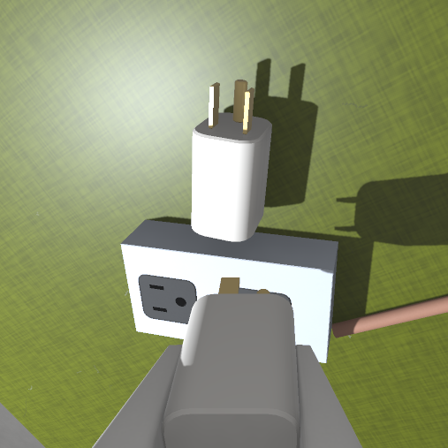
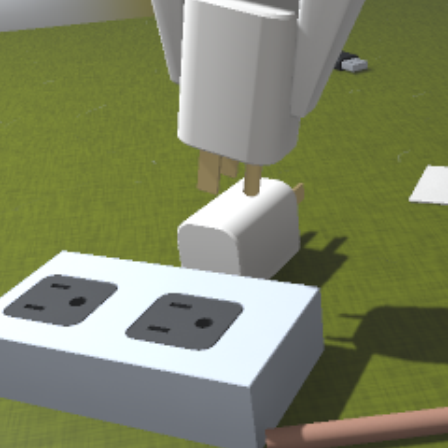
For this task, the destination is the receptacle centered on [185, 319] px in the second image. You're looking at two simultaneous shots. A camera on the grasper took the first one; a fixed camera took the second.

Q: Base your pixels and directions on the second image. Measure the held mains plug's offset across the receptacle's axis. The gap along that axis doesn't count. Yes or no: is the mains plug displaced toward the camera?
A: No
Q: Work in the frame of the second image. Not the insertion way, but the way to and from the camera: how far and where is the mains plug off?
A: 26.5 mm too far from the camera
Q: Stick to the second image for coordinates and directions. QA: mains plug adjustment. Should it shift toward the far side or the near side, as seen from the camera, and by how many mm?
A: Near side, 26.5 mm
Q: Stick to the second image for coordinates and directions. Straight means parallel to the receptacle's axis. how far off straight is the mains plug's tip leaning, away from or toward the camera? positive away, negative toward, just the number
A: +6.2°
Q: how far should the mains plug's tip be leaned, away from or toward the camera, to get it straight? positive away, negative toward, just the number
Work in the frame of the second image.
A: -6.2°
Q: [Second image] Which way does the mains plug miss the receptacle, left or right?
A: right
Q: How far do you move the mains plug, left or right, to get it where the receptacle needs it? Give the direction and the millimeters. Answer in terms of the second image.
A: 18.7 mm left
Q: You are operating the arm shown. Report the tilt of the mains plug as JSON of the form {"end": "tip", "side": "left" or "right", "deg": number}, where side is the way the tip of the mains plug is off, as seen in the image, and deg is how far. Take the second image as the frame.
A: {"end": "tip", "side": "left", "deg": 10.6}
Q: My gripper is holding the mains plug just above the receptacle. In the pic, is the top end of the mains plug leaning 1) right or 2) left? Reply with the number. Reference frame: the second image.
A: 1
